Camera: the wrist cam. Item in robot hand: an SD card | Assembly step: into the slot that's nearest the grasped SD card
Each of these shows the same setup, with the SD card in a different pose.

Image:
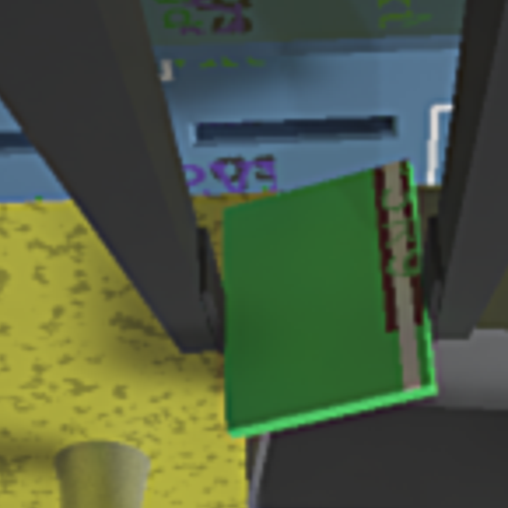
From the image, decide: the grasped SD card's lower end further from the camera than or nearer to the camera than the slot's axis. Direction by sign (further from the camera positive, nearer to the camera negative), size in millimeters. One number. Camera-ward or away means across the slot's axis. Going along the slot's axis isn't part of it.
0
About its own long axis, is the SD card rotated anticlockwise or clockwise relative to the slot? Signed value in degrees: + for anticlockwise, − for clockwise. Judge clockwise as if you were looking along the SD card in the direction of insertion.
18.0
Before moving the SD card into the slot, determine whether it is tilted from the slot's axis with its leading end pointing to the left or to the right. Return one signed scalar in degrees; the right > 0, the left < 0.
0.0
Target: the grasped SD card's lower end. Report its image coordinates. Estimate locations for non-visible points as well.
x=316, y=188
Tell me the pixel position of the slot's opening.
x=293, y=131
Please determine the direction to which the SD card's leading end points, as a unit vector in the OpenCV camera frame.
[-0.08, -0.89, 0.44]

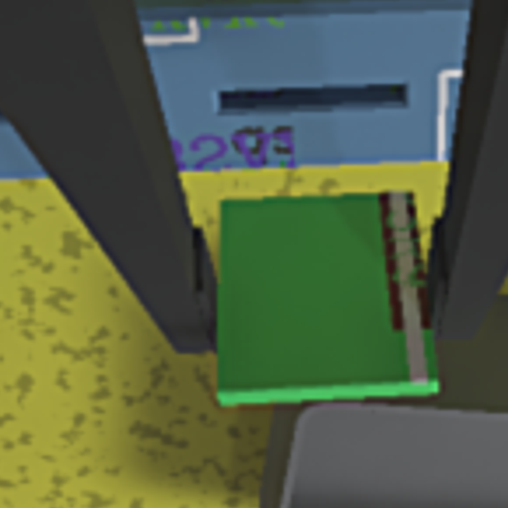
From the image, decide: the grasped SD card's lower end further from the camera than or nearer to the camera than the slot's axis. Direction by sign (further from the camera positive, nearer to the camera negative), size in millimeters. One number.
0
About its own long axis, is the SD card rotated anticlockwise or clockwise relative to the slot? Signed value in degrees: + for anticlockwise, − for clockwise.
0.0
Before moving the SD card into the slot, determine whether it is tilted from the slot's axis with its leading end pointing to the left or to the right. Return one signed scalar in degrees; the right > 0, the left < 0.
0.0
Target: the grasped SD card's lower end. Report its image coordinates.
x=317, y=200
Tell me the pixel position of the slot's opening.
x=311, y=99
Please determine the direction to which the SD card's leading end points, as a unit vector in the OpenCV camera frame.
[-0.08, -0.81, 0.59]

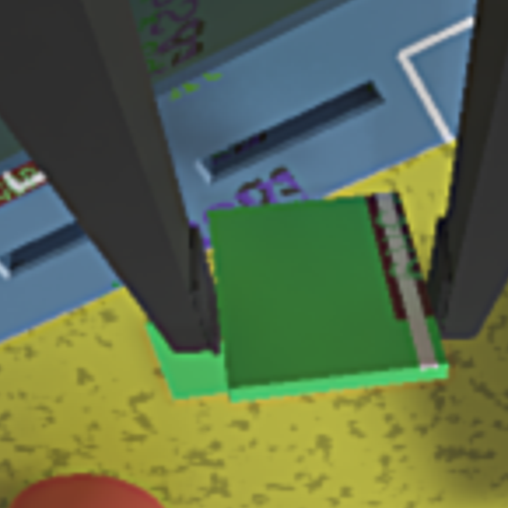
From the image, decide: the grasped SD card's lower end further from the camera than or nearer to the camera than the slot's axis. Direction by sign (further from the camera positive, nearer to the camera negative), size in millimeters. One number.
3
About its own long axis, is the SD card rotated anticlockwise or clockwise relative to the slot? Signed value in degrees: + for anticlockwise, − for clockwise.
-26.4
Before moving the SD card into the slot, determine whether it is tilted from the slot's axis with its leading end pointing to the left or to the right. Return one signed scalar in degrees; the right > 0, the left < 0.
-5.4
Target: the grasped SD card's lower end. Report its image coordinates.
x=304, y=206
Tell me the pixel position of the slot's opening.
x=287, y=133
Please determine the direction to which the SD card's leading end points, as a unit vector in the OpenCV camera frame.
[-0.17, -0.76, 0.63]

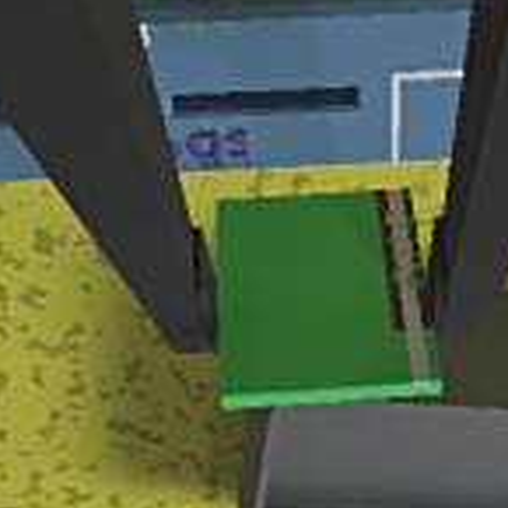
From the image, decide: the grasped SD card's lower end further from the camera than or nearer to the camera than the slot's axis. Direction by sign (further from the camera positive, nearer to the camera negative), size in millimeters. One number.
-1
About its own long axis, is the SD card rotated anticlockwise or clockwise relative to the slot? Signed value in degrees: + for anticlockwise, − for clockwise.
0.0
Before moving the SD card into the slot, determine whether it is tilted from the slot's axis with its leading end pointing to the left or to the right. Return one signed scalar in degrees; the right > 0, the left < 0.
-0.6
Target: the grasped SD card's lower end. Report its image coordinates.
x=314, y=198
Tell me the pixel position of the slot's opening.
x=263, y=102
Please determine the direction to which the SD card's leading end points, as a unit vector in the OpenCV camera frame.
[-0.10, -0.82, 0.57]

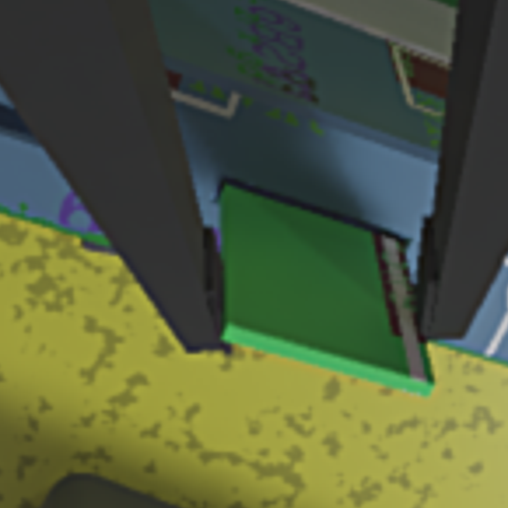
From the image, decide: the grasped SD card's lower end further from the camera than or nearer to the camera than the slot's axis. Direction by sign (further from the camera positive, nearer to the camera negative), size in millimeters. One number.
0
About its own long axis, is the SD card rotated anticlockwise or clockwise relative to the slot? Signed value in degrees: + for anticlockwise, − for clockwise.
0.0
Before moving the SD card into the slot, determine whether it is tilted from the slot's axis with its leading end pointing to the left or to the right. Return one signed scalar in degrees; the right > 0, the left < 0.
0.0
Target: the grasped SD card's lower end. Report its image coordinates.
x=313, y=220
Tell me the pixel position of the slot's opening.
x=313, y=220
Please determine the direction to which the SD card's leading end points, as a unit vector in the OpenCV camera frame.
[-0.12, -0.65, 0.75]

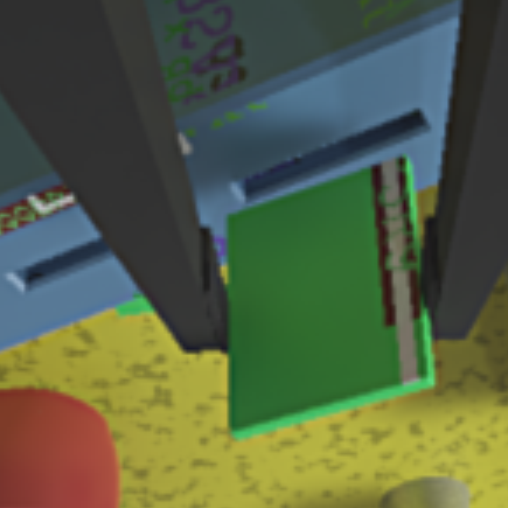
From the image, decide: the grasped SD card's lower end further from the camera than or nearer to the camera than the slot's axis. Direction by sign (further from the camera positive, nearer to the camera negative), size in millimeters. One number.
1
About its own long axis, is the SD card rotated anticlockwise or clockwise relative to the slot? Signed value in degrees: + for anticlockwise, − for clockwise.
-0.7
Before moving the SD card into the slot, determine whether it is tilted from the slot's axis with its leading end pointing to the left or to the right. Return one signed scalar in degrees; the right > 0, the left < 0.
3.1
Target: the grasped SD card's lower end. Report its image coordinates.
x=316, y=189
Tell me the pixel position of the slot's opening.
x=328, y=157
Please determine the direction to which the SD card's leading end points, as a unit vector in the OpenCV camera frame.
[-0.08, -0.88, 0.46]

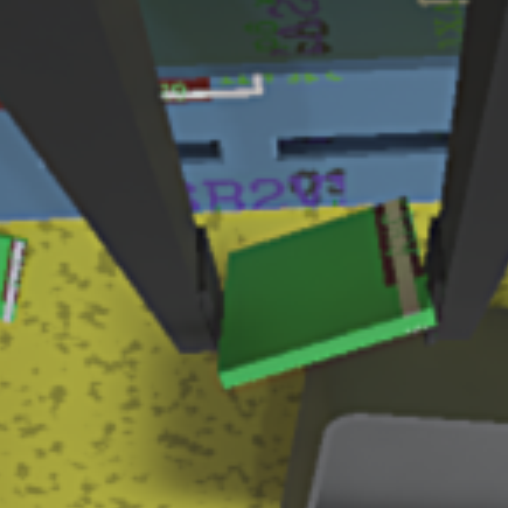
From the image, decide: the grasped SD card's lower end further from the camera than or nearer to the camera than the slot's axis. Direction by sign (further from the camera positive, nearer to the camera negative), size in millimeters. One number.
-7
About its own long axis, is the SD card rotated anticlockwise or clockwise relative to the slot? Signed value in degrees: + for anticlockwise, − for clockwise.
15.7
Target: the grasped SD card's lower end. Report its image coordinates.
x=319, y=230
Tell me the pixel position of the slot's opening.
x=362, y=145
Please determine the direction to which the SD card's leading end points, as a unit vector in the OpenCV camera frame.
[-0.08, -0.58, 0.81]

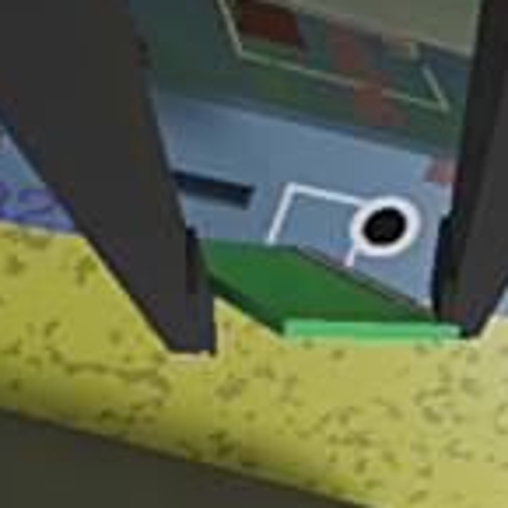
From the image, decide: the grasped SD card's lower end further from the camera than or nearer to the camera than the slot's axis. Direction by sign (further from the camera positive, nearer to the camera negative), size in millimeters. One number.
2
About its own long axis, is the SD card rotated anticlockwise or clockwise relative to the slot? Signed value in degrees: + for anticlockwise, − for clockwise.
0.2
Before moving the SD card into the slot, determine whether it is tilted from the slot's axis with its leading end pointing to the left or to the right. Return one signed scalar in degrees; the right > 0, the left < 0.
-23.6
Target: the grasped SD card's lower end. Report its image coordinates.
x=229, y=248
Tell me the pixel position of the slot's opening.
x=159, y=178
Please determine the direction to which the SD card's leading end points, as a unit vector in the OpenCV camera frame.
[-0.60, -0.42, 0.68]
